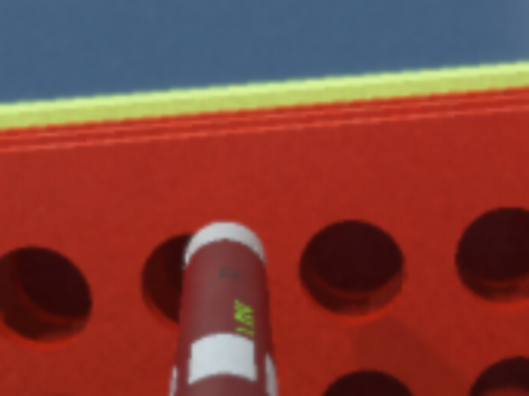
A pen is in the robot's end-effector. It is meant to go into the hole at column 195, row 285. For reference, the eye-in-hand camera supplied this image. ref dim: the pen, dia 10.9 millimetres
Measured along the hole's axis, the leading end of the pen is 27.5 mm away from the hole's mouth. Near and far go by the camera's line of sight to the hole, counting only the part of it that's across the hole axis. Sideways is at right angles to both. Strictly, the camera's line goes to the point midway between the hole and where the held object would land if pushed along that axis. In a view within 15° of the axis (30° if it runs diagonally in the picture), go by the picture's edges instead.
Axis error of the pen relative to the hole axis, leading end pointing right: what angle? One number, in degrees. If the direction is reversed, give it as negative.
-8
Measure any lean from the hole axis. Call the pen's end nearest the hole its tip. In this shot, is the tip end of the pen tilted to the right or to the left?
It's tilted to the left.
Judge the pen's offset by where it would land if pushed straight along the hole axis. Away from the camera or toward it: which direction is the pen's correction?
Away from the camera.
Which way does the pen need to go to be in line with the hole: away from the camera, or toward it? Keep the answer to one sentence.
It needs to go away from the camera.
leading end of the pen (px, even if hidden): (225, 257)
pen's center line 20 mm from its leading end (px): (225, 304)
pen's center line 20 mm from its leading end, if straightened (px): (204, 296)
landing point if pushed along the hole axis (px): (248, 216)
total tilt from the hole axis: 8°
